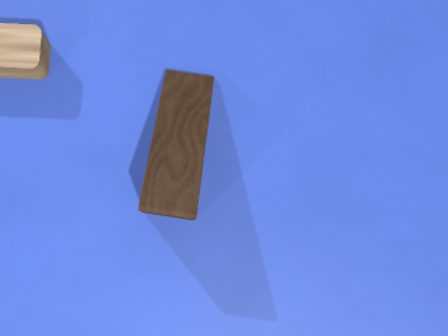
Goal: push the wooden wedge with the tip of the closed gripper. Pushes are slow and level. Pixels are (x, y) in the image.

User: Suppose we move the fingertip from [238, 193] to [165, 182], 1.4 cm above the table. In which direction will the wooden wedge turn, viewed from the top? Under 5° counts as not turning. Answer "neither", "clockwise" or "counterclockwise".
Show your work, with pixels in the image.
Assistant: In the image, it goes mostly left.
The center of mass is at [176, 161].
The push's line passes below the center of mass.
Pushing left, below the center of mass, turns it clockwise.
Answer: clockwise
